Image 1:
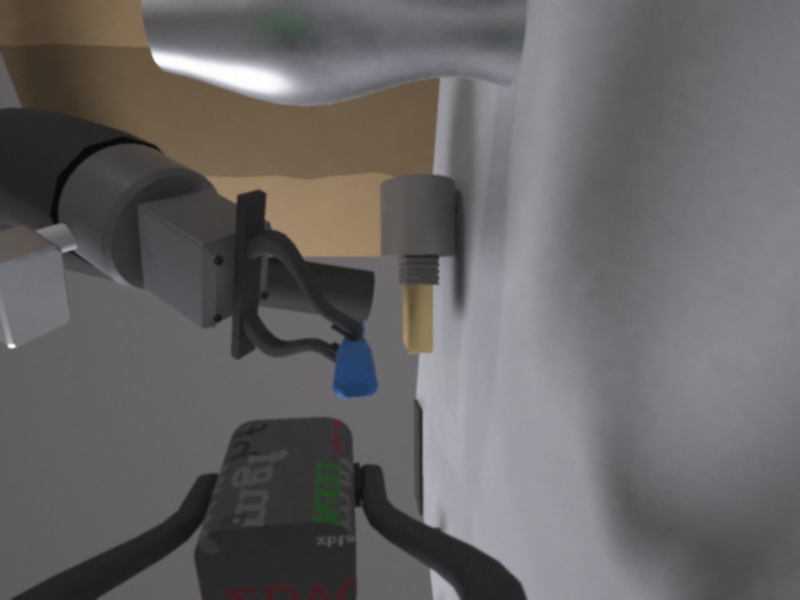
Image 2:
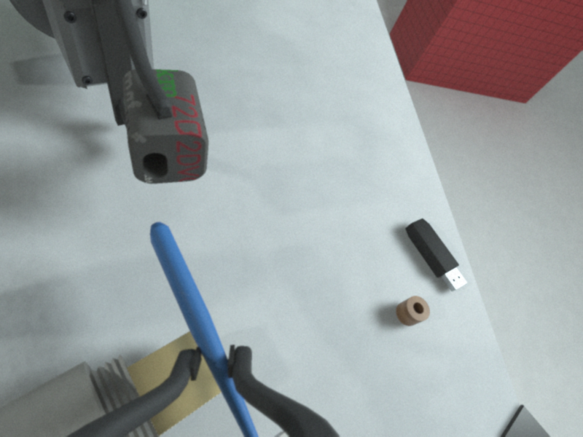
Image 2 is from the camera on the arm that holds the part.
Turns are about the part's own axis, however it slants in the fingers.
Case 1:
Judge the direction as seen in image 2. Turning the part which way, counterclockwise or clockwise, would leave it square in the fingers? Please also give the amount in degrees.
Counterclockwise, 13 degrees
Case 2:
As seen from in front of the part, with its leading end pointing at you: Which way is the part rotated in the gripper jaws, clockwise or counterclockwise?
Counterclockwise
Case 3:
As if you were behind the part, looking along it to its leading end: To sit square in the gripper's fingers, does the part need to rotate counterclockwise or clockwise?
Counterclockwise
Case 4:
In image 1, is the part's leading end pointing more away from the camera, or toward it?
Toward
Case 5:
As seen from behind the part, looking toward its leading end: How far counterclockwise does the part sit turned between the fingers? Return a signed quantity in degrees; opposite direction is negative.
-13
